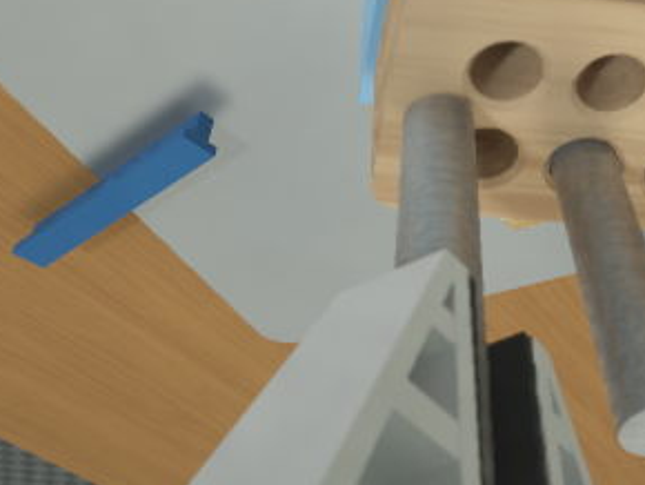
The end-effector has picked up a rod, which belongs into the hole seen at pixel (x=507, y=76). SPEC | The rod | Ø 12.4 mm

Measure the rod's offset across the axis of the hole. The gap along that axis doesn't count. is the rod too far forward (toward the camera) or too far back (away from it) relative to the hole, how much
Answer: too far back, 6.0 mm
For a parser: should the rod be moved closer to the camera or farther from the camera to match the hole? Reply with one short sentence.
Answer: It should be moved closer to the camera.
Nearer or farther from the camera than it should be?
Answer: farther
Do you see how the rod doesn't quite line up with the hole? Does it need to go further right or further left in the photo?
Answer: It needs to go further right.
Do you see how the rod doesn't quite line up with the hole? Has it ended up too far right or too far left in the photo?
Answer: It's ended up too far left.
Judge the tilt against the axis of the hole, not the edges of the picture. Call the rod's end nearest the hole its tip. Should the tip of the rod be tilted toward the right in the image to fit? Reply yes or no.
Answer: no
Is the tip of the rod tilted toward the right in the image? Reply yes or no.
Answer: yes
